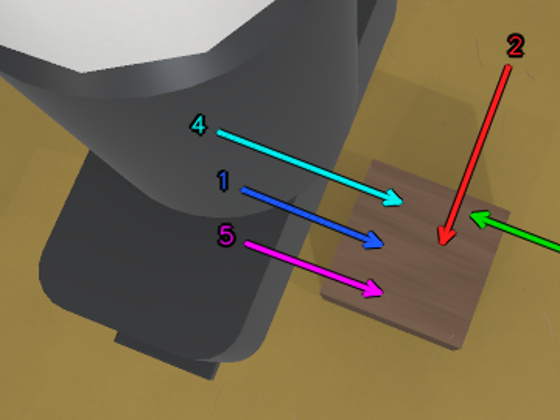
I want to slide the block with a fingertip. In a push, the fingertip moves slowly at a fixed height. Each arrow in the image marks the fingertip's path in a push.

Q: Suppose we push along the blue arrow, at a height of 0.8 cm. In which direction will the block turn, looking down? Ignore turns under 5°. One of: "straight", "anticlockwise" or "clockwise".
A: straight
